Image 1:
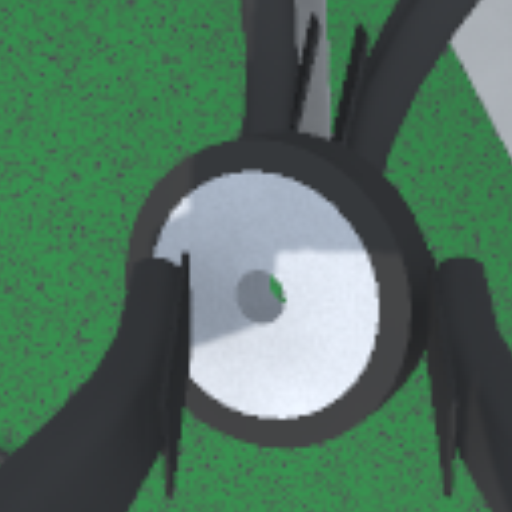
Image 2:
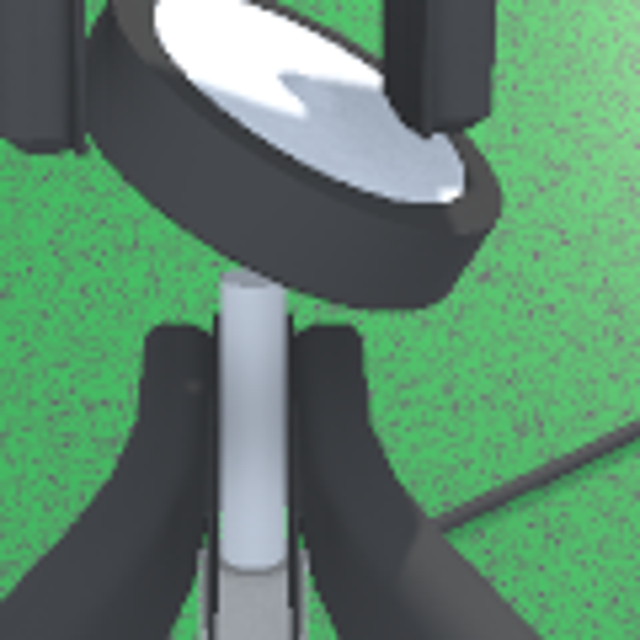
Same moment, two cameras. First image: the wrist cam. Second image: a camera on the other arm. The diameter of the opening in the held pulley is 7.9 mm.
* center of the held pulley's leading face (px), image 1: (292, 281)
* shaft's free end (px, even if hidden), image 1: (297, 250)
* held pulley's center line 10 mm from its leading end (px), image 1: (261, 296)
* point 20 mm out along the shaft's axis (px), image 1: (297, 321)
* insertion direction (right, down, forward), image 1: [0.00, -0.34, 0.94]
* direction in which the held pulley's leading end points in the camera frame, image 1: [0.43, -0.02, 0.90]
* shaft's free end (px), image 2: (253, 277)
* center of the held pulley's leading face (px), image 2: (262, 175)
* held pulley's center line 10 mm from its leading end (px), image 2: (310, 96)
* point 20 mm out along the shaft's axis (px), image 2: (253, 90)
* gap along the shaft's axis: 11.4 mm
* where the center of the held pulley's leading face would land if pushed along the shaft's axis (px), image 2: (262, 280)
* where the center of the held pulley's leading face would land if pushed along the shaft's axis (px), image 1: (293, 243)
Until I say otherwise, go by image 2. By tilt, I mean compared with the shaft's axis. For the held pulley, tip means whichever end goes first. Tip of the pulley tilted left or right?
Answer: Left
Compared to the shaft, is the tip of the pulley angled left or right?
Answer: Left.
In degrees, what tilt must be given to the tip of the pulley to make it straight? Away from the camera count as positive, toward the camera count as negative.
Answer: -11.6°
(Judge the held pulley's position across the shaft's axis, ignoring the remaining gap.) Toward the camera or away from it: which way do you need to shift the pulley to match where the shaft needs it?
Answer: Away
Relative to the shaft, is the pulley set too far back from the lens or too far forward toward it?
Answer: Too far forward toward the lens, 1.1 mm.
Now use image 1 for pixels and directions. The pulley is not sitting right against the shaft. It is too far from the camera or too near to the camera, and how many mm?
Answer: Too near to the camera, by 1.3 mm.
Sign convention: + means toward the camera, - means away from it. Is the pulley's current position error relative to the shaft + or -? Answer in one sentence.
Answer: The error is +.
